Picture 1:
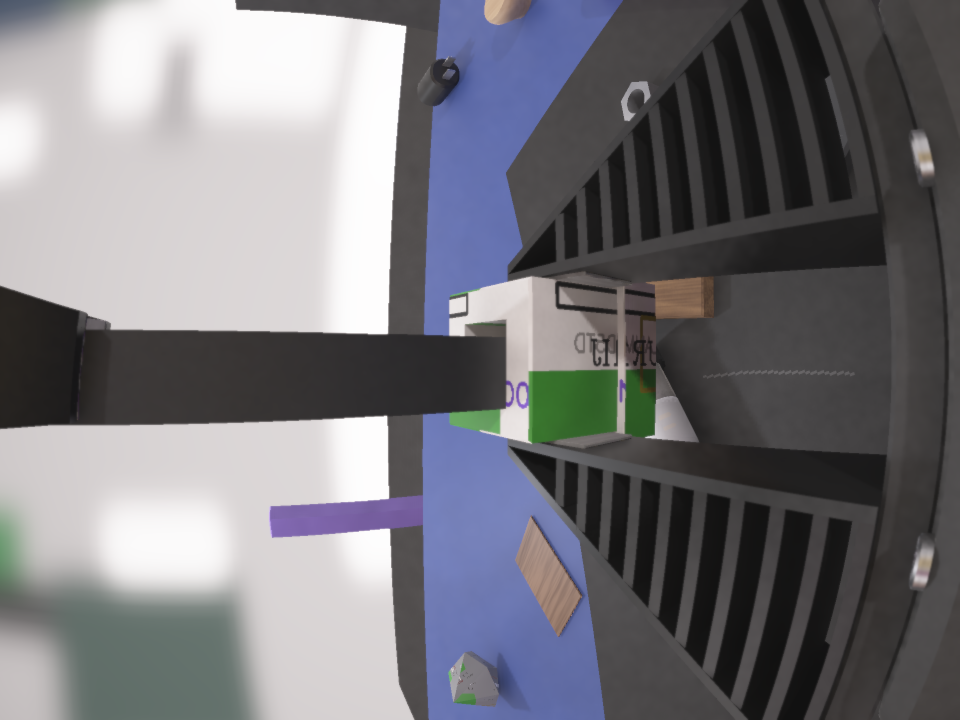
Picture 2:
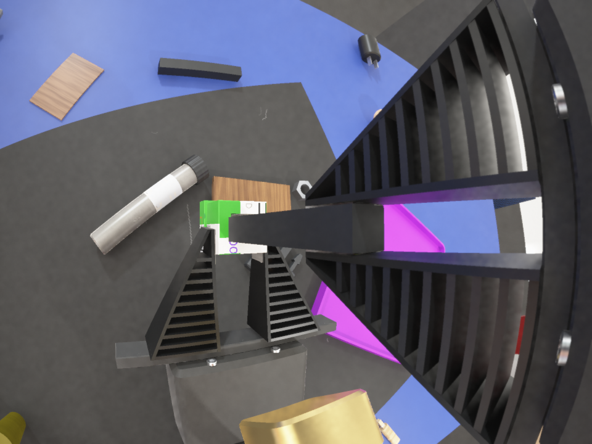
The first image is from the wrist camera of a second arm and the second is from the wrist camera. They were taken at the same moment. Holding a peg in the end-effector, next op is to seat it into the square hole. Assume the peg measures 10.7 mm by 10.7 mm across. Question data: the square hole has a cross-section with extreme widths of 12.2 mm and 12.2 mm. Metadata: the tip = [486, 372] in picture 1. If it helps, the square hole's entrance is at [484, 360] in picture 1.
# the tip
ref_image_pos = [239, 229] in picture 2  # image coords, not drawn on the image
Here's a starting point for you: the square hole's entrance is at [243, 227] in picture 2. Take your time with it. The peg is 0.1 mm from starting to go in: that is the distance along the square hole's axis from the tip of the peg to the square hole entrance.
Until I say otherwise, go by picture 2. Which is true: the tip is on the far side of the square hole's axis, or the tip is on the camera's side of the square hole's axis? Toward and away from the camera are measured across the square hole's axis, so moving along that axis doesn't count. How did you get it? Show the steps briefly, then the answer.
Picture 2: tip at [239, 229], square hole at [243, 227]
Picture 1: tip at [486, 372], square hole at [484, 360]
Let g be the gap along the axis, d the offset away from picture 2's camera, and s the offset downward in picture 2
s ≈ 0.9 mm
In picture 2 it looks -1.8 mm out along the axis: 0.39 g + 0.92 d - 0.01 s = -1.8
In picture 1 it looks -0.4 mm out along the axis: 0.84 g - 0.55 s = -0.4
Solving: g = 0.1 mm, d = -2.0 mm
Answer: Camera's side
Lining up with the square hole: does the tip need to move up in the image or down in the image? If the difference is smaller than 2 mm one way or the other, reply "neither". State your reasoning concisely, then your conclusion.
Tip at [239, 229], square hole at [243, 227]
Gap along the axis ≈ 0.1 mm
Pushed straight in, it lands at [239, 229]
Its miss has a component of 2.0 px down in the image
Scale that way ≈ 2.25 px/mm
Offset = 2.0 / 2.25 = 0.9 mm
Answer: neither
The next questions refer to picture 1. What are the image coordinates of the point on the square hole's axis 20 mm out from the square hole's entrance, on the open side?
[364, 360]
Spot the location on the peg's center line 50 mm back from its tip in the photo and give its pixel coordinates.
[143, 376]
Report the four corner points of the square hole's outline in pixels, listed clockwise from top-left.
[464, 324], [506, 319], [506, 400], [464, 395]
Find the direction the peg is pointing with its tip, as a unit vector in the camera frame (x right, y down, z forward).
[0.84, 0.00, 0.54]
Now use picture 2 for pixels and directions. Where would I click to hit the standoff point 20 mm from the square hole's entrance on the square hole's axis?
[263, 226]
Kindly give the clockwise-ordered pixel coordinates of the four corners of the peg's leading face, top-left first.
[228, 217], [250, 217], [250, 241], [228, 241]
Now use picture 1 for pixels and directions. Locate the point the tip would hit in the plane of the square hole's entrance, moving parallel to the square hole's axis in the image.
[487, 372]
